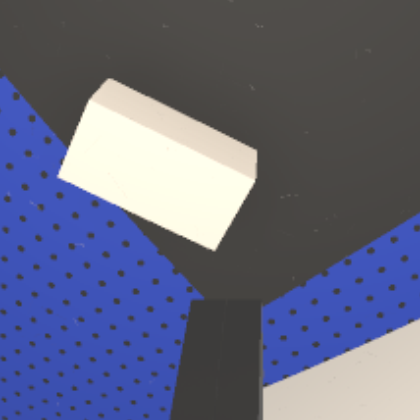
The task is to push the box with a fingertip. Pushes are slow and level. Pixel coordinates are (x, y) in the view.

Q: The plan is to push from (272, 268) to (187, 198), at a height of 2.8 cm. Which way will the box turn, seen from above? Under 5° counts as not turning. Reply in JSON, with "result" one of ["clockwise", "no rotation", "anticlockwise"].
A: {"result": "no rotation"}
